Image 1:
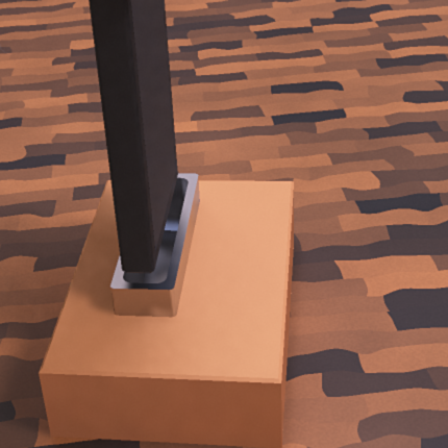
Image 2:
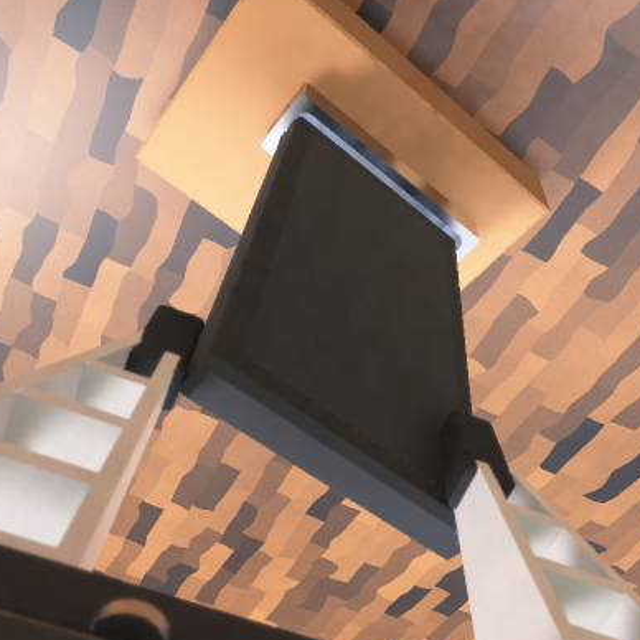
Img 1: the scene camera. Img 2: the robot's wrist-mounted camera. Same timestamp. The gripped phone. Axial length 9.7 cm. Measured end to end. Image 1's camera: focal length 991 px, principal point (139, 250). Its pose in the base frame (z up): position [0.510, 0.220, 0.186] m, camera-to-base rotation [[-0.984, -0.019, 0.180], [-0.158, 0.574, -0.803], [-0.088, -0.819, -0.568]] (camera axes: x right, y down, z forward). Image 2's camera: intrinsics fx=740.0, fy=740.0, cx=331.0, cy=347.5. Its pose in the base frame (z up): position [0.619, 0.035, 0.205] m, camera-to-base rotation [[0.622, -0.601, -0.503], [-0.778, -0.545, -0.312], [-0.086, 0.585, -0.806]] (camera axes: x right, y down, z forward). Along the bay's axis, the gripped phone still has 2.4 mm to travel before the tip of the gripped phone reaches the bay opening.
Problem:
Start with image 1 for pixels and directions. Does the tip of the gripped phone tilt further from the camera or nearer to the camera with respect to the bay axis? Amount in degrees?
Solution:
further, 0.1°
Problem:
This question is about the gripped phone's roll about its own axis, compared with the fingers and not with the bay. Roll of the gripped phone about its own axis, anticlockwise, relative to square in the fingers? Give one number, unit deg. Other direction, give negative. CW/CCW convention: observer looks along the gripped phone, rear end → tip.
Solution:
-17.5
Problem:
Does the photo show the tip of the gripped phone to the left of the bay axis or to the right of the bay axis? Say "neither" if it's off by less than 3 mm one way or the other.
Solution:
neither
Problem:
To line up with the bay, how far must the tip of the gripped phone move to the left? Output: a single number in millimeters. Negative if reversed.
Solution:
-1.5
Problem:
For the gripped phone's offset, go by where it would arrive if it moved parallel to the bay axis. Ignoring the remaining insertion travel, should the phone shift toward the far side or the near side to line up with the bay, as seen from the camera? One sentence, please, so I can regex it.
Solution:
It should shift toward the far side.
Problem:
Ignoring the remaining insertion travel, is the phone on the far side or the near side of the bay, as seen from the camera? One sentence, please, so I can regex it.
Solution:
It is on the near side.
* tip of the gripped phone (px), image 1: (152, 222)
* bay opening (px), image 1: (157, 226)
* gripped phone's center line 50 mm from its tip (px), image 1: (136, 57)
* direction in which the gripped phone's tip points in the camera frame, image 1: [0.09, 0.82, 0.57]
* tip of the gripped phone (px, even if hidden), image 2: (370, 191)
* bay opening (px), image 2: (373, 194)
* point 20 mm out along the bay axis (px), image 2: (369, 231)
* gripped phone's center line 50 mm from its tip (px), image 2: (358, 298)
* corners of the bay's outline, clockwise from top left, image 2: (303, 107), (466, 241), (435, 271), (274, 144)
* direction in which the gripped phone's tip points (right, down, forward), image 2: [0.09, -0.58, 0.81]
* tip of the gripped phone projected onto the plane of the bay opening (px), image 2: (371, 187)
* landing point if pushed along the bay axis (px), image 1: (152, 229)
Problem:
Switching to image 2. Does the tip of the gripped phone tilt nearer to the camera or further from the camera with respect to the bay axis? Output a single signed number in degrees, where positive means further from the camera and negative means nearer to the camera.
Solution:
0.1
